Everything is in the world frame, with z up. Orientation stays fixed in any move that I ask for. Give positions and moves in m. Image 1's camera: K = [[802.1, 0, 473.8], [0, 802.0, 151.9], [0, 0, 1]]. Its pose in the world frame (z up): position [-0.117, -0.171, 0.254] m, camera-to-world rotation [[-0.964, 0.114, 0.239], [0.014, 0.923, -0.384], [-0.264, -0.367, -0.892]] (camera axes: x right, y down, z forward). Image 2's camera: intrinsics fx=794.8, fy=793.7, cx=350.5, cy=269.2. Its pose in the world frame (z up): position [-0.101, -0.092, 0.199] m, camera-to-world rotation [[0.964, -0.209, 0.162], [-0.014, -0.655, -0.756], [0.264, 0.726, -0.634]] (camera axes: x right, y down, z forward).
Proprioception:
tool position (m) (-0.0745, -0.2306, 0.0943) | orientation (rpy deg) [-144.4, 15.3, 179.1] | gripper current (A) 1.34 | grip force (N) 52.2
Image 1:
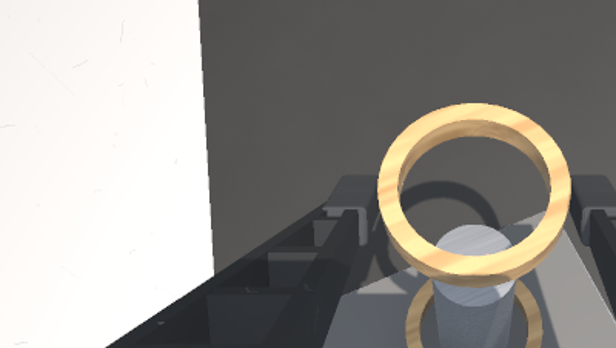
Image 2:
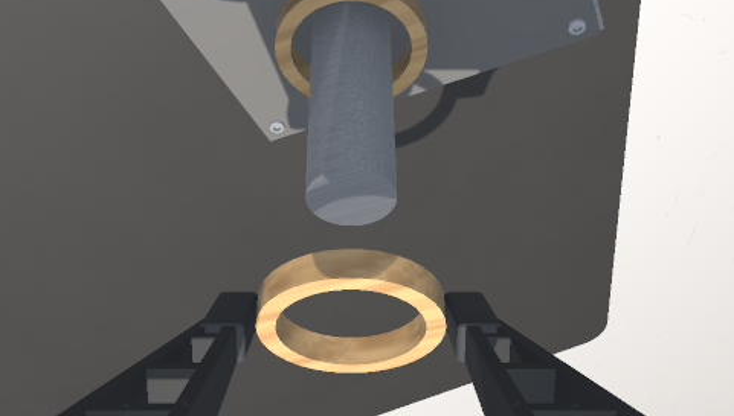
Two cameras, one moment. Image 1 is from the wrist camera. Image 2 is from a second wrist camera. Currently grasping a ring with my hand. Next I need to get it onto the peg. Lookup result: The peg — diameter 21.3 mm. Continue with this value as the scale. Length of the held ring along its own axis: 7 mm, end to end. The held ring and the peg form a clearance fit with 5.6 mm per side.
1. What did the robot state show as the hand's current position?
(-0.0745, -0.2306, 0.0943)
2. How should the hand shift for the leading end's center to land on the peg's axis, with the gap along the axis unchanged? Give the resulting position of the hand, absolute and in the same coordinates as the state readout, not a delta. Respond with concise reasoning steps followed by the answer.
Now at (-0.0745, -0.2306, 0.0943)
Move by (0.0000, 0.0053, 0.0007)
x: -0.0745 + 0.0000 = -0.0745
y: -0.2306 + 0.0053 = -0.2253
z: 0.0943 + 0.0007 = 0.0950
Answer: (-0.0745, -0.2253, 0.0950)
